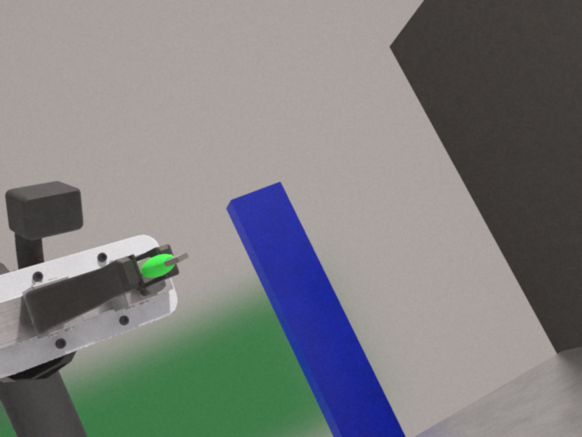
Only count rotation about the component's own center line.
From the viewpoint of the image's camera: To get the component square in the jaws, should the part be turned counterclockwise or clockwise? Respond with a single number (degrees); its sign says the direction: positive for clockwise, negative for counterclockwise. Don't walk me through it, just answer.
8

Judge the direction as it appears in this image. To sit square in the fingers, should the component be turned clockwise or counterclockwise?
Clockwise
